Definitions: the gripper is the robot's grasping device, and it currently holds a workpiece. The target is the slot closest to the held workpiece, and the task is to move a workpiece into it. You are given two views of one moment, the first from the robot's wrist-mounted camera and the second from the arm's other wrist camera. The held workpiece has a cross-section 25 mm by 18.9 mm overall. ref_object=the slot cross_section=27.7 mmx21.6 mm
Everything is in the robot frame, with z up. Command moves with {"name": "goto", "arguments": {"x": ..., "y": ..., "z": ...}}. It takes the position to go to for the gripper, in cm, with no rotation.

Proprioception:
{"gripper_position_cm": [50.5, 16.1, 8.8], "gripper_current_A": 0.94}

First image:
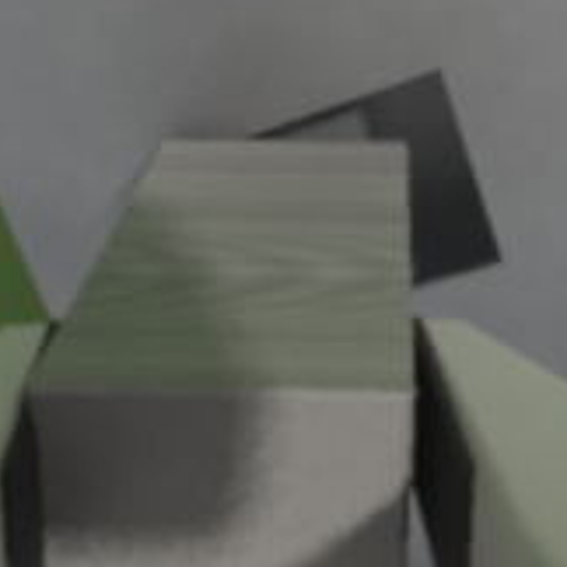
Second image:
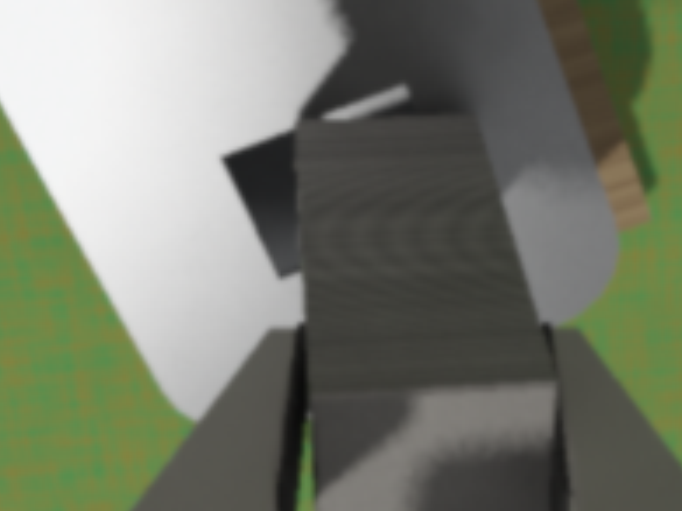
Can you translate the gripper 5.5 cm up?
{"name": "goto", "arguments": {"x": 50.5, "y": 16.1, "z": 14.3}}
